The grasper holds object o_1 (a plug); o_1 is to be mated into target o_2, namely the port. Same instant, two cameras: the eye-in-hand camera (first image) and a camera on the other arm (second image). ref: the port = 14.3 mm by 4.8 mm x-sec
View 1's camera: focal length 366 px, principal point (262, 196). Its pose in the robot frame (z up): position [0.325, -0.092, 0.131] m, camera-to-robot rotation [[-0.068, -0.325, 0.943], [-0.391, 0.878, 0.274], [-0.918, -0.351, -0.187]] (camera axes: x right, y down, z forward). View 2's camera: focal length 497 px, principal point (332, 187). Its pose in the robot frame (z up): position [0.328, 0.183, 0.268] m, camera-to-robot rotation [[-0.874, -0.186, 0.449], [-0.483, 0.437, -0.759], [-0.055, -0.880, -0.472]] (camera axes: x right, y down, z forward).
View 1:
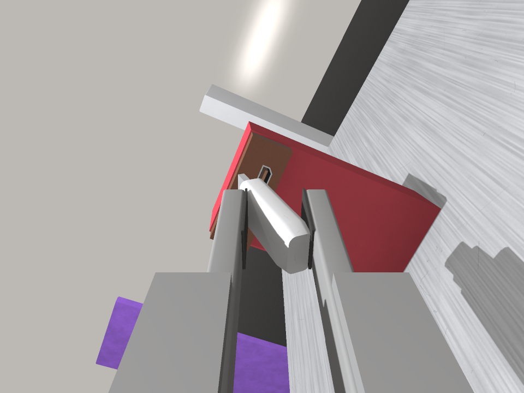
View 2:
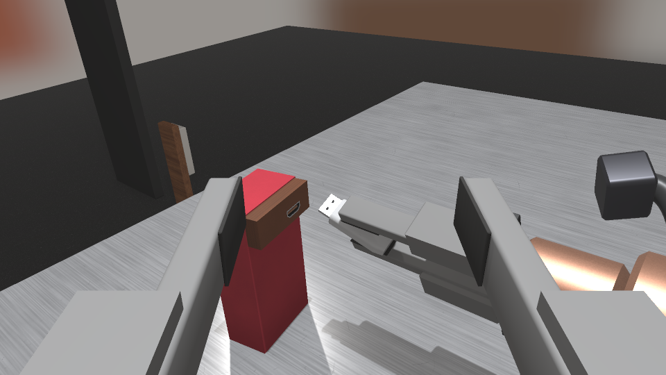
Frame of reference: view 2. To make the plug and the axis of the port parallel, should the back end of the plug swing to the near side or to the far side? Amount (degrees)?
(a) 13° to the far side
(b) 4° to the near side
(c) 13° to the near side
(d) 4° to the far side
c
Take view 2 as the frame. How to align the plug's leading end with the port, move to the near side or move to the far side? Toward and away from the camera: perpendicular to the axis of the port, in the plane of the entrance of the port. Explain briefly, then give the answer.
View 2: tip at (324, 203), port at (293, 210)
View 1: tip at (242, 188), port at (262, 181)
Let g be the gap along the axis, d the offset away from view 2's camera, and s the offset downward in view 2
s ≈ -9.0 mm
In view 2 it looks 17.9 mm out along the axis: 0.86 g + 0.51 d + 0.01 s = 17.9
In view 1 it looks -8.7 mm across the axis (right is positive): 0.95 d + 0.32 s = -8.7
Solving: g = 24.6 mm, d = -6.1 mm
Answer: far side
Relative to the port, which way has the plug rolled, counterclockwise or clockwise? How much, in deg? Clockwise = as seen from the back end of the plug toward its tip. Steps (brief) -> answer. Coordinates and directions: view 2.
Across its tip, its midline runs from (318, 211) to (330, 195)
Matched to the port, that would run from (318, 208) to (330, 198)
So it's rolled about 23° counterclockwise
Answer: 23° counterclockwise
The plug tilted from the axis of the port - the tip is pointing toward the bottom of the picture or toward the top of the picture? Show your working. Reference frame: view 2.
Tip at (324, 203)
30 mm back along its center line: (364, 228)
If it were straight, that would be at (367, 213)
The difference has a component of 16.0 px toward the bottom of the picture
At about 1.64 px/mm, that's 16.0 / 1.64 = 9.8 mm
Its back end leans asin(9.8 / 30) = 19° that way, so its tip points toward the top of the picture
Answer: up
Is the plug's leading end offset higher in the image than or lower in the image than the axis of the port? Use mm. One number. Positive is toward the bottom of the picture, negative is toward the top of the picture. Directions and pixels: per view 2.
-9.0
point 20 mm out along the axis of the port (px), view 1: (265, 194)
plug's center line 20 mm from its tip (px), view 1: (262, 211)
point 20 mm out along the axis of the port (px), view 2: (319, 216)
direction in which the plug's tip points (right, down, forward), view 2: [-0.82, -0.52, 0.24]
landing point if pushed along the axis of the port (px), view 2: (292, 195)
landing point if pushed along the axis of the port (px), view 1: (241, 173)
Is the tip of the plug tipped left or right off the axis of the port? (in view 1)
left
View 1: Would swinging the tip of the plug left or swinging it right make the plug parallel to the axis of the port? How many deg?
19° right
